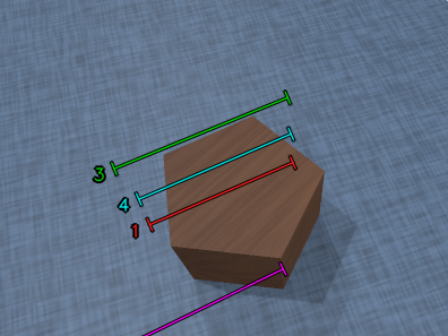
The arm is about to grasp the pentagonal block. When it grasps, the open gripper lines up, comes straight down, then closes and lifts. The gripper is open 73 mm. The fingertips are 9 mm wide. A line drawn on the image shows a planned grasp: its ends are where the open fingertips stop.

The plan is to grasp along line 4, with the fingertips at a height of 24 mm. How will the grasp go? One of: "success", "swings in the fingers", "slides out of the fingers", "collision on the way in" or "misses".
success
